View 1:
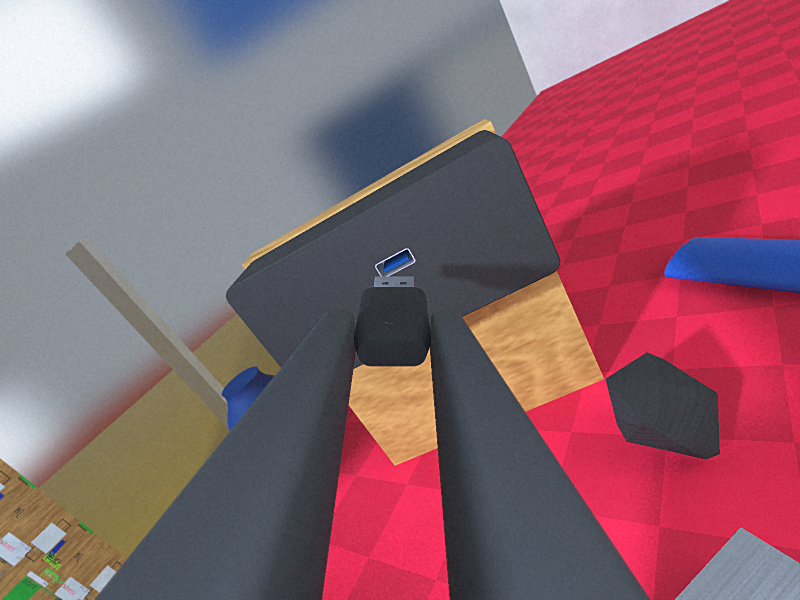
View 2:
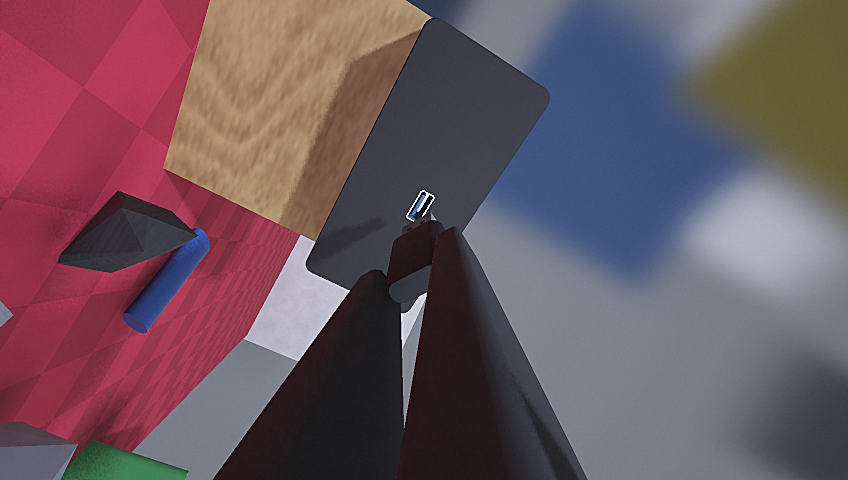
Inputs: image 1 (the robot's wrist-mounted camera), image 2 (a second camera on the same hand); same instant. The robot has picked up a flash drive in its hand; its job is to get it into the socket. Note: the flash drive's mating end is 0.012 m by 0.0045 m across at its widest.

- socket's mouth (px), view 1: (395, 263)
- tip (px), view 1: (394, 282)
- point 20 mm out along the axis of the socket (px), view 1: (394, 286)
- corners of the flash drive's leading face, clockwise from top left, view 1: (374, 276), (413, 276), (413, 289), (375, 289)
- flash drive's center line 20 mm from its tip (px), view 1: (393, 312)
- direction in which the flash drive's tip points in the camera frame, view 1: [0.00, -0.43, 0.90]
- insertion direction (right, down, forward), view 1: [0.00, -0.43, 0.90]
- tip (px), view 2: (419, 224)
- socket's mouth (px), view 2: (420, 207)
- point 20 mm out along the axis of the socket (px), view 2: (419, 227)
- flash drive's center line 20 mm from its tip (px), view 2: (418, 249)
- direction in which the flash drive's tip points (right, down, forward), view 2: [0.01, -0.43, 0.90]
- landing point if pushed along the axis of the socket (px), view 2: (420, 207)
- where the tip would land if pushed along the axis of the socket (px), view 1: (395, 263)
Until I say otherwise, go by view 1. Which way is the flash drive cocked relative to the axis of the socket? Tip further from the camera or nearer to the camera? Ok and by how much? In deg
nearer, 0.2°
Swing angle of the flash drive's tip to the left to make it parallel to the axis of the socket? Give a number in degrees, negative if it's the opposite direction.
-0.2
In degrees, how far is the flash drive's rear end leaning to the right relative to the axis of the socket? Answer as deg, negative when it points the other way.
0.2
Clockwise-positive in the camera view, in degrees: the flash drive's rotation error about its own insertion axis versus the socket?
29.2°
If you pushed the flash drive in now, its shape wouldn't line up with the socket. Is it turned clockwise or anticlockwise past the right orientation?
It's turned clockwise past it.
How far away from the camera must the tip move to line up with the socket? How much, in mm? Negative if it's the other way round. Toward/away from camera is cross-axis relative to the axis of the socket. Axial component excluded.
0.2
